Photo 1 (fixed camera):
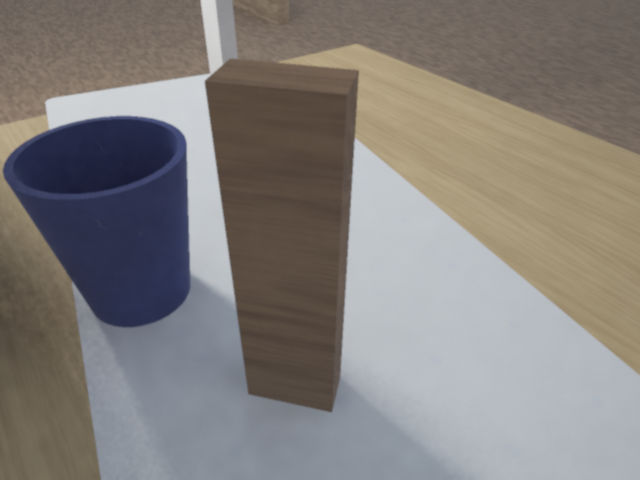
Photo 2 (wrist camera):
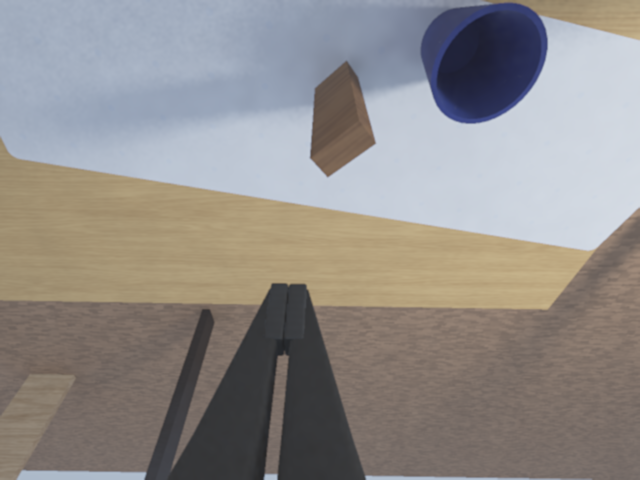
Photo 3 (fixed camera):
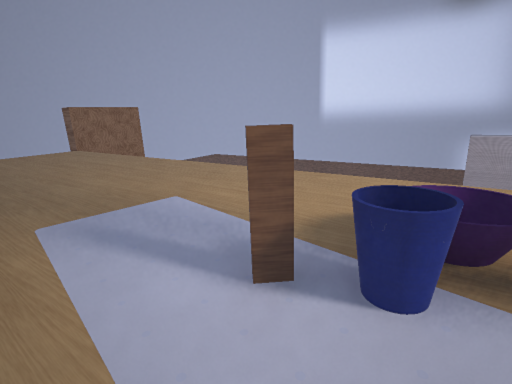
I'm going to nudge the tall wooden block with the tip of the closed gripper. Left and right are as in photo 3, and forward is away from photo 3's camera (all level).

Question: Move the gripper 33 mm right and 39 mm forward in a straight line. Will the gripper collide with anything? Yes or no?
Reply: No
